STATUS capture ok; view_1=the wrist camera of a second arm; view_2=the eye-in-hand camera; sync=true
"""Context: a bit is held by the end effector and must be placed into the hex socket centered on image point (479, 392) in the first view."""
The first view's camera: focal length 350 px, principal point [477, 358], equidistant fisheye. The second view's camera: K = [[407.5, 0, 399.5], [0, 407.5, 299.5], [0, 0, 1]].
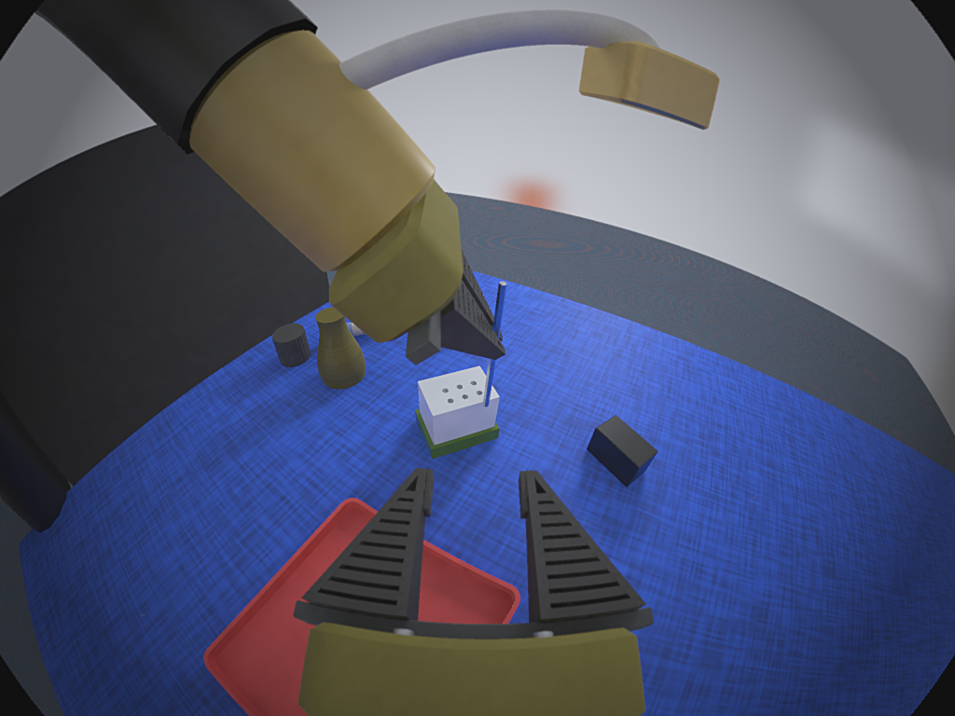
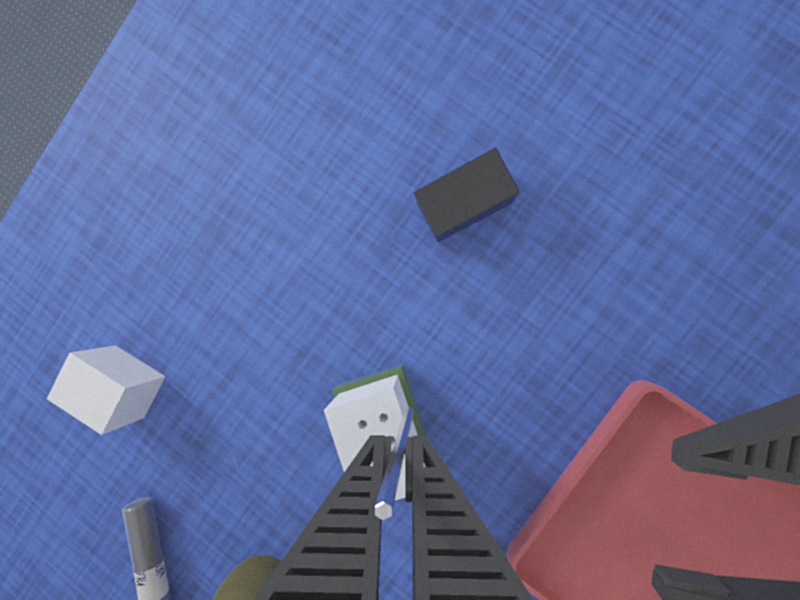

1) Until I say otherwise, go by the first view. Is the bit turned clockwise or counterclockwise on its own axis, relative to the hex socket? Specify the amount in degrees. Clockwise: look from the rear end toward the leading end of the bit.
clockwise, 19°
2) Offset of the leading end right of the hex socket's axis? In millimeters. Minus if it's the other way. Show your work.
Leading end at [485, 405], hex socket at [479, 392]
Gap along the axis ≈ 0.2 mm
Pushed straight in, it lands at [485, 405]
Its miss has a component of 7.8 px right
Scale that way ≈ 1.62 px/mm
Offset = 7.8 / 1.62 = 4.8 mm
So: 4.8
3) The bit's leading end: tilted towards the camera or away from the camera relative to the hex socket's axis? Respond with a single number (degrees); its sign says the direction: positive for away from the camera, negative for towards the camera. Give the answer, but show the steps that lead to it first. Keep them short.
Leading end at [485, 405]
50 mm back along its center line: [495, 338]
If it were straight, that would be at [494, 340]
The difference has a component of 2.1 px away from the camera
At about 1.2 px/mm, that's 2.1 / 1.2 = 1.8 mm
Its rear end leans asin(1.8 / 50) = 2° that way, so its leading end points towards the camera
So: -2
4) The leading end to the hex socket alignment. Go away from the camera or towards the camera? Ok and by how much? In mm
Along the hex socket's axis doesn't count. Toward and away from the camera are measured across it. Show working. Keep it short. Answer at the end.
The first view: leading end at [485, 405], hex socket at [479, 392]
The second view: leading end at [409, 411], hex socket at [383, 417]
Let g be the gap along the axis, d the offset away from the first view's camera, and s the offset to the right in the first view
s ≈ 4.8 mm
In the first view it looks -7.0 mm out along the axis: 0.68 g + 0.73 d - 0.01 s = -7.0
In the second view it looks 9.1 mm across the axis (right is positive): -0.99 d - 0.12 s = 9.1
Solving: g = 0.3 mm, d = -9.8 mm
So: away, 9.8 mm
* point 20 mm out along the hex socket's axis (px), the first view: [482, 369]
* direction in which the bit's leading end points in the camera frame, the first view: [-0.08, 0.77, 0.63]
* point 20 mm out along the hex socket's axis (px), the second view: [378, 433]
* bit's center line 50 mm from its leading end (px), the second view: [397, 455]
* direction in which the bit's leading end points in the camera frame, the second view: [0.09, 0.02, 1.00]
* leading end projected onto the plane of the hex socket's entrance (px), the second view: [409, 411]
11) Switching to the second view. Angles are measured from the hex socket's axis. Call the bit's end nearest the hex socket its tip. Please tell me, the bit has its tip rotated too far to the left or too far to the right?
Too far to the right.
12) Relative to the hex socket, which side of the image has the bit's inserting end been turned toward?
Right
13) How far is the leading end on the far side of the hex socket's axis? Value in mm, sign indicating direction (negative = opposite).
-5.1
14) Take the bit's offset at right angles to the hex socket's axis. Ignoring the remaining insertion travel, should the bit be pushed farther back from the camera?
Yes.
